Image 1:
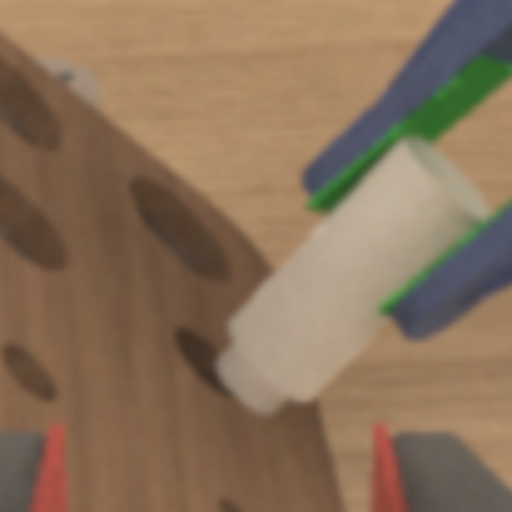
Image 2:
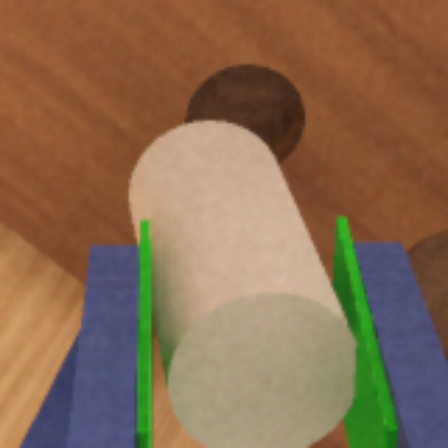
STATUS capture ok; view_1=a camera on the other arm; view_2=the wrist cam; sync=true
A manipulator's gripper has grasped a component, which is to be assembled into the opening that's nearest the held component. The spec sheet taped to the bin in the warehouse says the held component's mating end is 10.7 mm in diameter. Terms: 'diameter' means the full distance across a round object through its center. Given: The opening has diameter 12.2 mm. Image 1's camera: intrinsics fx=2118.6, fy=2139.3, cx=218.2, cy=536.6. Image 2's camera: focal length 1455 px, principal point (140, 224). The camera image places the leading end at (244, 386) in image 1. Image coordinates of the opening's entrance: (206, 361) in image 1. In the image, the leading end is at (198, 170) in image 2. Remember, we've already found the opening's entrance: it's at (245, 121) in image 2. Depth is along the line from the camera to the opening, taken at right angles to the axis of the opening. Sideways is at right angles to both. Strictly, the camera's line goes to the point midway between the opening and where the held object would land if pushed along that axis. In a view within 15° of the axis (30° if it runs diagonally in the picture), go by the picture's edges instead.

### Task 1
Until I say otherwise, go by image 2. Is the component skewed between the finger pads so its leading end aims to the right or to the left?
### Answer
Left
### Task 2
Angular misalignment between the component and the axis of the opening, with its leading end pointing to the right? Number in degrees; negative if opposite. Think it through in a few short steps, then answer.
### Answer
Leading end at (198, 170)
30 mm back along its center line: (244, 314)
If it were straight, that would be at (224, 321)
The difference has a component of 21.2 px to the right
At about 11.87 px/mm, that's 21.2 / 11.87 = 1.8 mm
Its rear end leans asin(1.8 / 30) = 3° that way, so its leading end points to the left
=> -3
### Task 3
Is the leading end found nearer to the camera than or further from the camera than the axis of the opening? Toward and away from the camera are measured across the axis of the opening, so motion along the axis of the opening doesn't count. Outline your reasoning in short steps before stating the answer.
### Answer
Image 2: leading end at (198, 170), opening at (245, 121)
Image 1: leading end at (244, 386), opening at (206, 361)
Let g be the gap along the axis, d the offset away from image 2's camera, and s the offset to the right in image 2
s ≈ -5.7 mm
In image 2 it looks 3.7 mm out along the axis: 0.41 g + 0.91 d + 0.04 s = 3.7
In image 1 it looks 1.6 mm out along the axis: 0.94 g + 0.34 d + 0.04 s = 1.6
Solving: g = 0.5 mm, d = 4.1 mm
=> Further
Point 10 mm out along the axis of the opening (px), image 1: (257, 313)
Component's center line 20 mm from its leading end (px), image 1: (343, 285)
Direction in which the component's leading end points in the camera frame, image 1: [-0.65, 0.65, 0.40]
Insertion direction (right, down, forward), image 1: [-0.70, 0.60, 0.39]
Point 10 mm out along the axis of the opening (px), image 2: (255, 162)
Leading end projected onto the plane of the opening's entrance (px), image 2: (198, 168)
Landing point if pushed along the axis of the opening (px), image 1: (242, 388)
